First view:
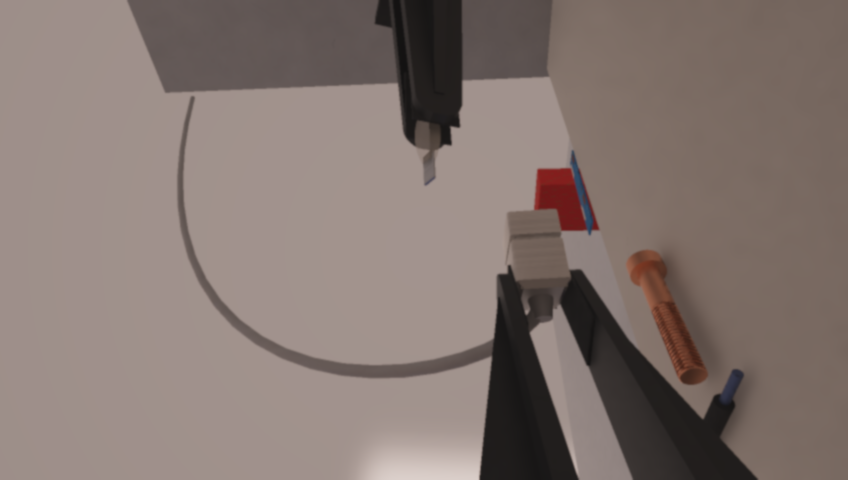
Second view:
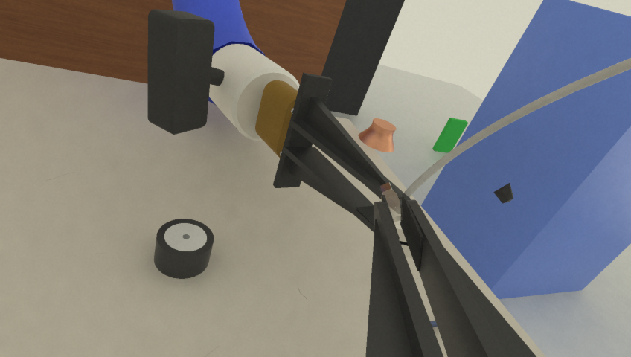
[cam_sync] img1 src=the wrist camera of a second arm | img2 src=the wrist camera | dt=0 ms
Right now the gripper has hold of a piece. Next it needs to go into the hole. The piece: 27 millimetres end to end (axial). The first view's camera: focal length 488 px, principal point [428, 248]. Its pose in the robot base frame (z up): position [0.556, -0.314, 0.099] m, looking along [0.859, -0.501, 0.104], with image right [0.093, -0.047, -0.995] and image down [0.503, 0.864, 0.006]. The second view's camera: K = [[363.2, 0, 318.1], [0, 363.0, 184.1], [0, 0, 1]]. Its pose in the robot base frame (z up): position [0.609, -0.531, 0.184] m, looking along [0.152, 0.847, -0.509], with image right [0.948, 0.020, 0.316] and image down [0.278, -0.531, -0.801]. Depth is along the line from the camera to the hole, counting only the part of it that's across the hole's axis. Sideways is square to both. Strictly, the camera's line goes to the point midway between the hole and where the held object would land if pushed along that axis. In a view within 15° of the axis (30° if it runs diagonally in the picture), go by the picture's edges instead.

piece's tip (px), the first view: [429, 181]
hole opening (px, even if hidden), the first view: [528, 227]
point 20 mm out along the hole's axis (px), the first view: [519, 176]
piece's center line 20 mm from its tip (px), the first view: [427, 127]
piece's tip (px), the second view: [384, 184]
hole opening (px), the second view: [404, 243]
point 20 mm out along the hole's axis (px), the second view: [414, 271]
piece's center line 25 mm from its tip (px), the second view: [396, 215]
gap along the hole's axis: 2.9 mm
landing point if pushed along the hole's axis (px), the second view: [383, 181]
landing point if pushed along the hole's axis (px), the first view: [430, 189]
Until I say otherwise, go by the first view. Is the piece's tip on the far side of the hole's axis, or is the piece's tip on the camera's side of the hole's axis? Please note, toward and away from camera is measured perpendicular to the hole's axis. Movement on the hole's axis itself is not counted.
camera's side
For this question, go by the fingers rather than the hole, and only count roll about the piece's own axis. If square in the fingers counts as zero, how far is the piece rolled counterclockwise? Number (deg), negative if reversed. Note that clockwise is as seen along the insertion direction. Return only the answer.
22
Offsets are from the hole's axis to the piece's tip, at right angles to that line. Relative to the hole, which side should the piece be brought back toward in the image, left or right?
Right
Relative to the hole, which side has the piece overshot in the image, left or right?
Left
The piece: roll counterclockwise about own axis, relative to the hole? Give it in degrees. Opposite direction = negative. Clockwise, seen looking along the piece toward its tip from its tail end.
42
